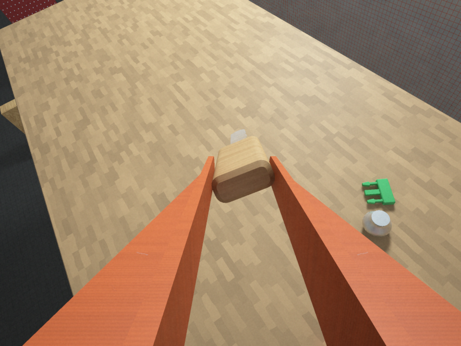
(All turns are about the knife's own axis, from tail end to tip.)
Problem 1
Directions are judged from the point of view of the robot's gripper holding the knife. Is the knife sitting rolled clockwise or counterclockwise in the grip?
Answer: counterclockwise

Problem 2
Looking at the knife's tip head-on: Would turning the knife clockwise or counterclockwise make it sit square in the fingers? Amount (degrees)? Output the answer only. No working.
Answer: 22.4° counterclockwise

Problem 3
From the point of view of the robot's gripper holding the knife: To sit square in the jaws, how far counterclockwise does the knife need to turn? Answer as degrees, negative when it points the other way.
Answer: -22.4

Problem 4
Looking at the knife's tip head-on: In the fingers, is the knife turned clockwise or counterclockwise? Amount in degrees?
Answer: 22.4° clockwise

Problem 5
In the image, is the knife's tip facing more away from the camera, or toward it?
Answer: away
